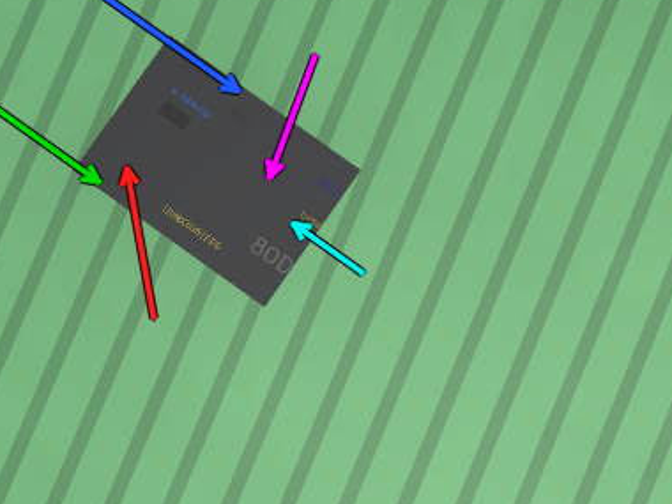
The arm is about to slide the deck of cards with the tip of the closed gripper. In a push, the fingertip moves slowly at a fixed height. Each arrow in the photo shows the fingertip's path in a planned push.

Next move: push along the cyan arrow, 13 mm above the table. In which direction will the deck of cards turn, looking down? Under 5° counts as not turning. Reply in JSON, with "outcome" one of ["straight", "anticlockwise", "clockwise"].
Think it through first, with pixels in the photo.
The push goes from (362, 272) to (293, 224).
In the photo, it goes mostly left.
The center of mass is at (217, 168).
The push's line passes through the center of mass.
Pushing left, through the center of mass, slides it with almost no turn.
Answer: {"outcome": "straight"}
